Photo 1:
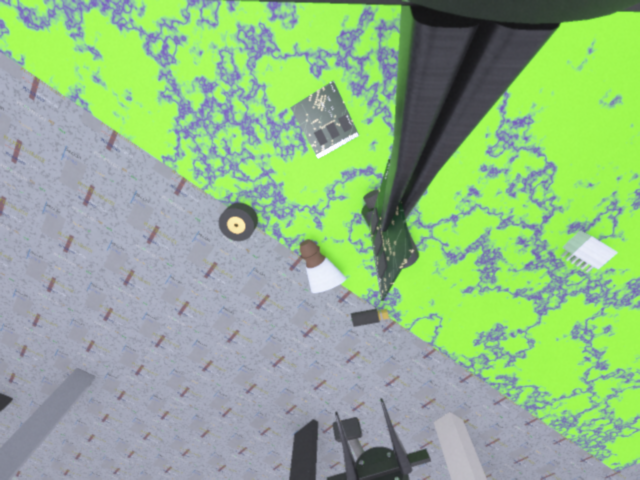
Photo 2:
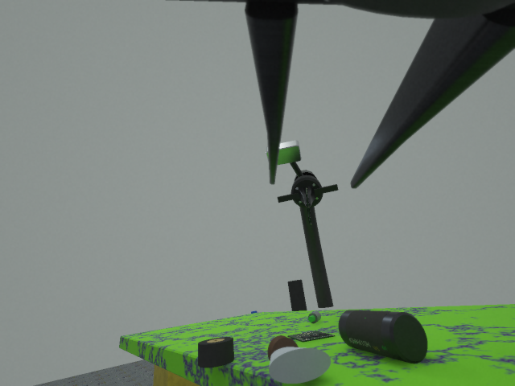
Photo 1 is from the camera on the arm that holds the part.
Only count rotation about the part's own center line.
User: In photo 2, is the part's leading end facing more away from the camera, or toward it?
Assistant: toward
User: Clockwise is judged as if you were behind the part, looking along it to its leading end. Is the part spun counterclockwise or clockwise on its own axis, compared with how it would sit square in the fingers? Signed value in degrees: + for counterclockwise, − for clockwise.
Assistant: 5.7
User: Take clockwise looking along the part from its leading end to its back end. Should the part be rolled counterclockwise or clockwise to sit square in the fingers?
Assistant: counterclockwise
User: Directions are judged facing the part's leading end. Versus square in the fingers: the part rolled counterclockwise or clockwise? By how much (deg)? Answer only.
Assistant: clockwise, 5.7°
